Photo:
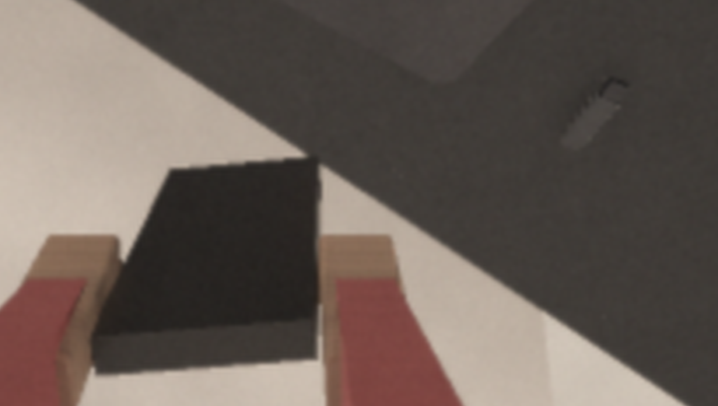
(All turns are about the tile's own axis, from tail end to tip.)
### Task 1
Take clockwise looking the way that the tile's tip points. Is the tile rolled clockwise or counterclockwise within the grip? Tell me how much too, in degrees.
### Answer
6° counterclockwise
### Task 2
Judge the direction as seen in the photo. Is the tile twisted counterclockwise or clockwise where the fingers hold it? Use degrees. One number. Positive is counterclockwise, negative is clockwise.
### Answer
6
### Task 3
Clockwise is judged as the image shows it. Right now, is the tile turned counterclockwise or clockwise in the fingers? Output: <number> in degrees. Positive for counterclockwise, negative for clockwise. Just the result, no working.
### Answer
6
